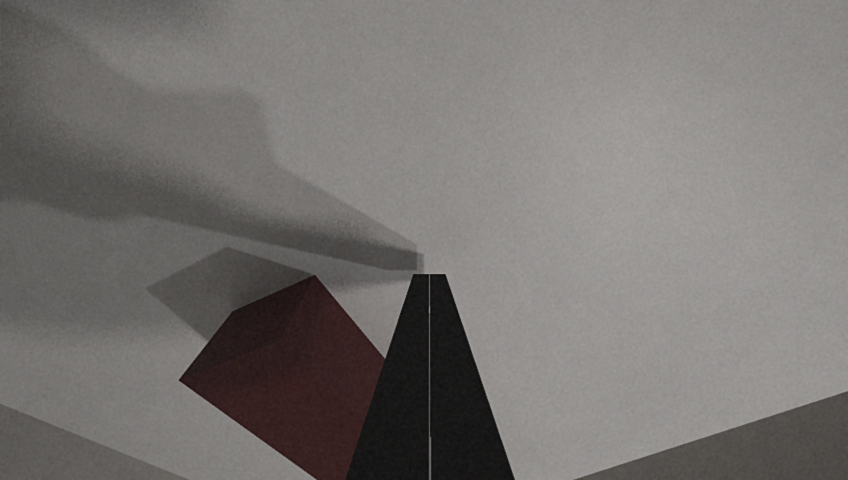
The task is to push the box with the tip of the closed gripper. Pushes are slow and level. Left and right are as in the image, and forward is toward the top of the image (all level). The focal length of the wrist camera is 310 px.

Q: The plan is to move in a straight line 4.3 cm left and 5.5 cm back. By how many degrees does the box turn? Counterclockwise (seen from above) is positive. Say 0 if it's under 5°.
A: 0

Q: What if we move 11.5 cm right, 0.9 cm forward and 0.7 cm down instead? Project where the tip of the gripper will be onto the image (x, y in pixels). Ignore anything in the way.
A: (722, 259)
